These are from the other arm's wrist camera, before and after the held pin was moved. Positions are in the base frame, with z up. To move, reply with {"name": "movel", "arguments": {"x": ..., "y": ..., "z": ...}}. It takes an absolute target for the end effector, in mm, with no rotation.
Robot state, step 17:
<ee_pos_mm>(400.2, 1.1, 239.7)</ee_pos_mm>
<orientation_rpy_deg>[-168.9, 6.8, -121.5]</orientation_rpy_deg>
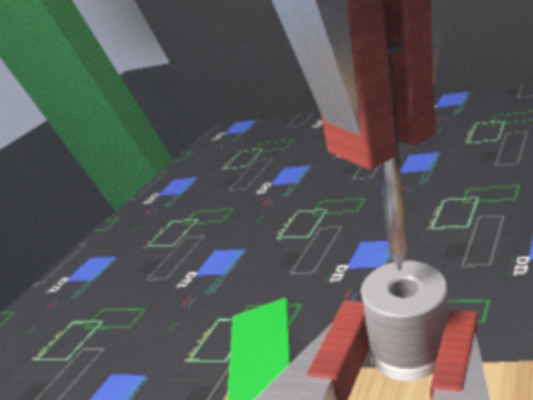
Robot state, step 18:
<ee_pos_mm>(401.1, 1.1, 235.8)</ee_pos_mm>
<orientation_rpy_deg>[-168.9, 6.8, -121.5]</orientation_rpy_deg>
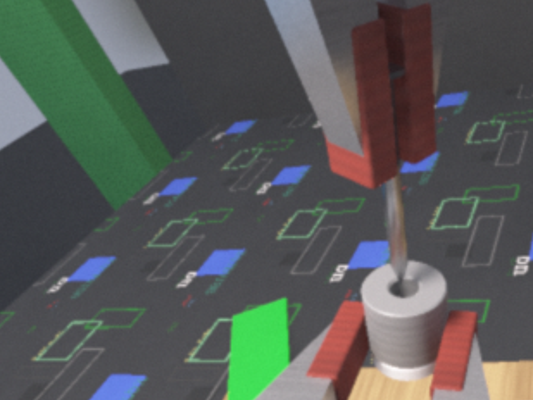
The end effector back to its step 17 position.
{"name": "movel", "arguments": {"x": 400.2, "y": 1.1, "z": 239.7}}
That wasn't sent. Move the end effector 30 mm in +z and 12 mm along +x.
{"name": "movel", "arguments": {"x": 413.1, "y": 1.1, "z": 265.8}}
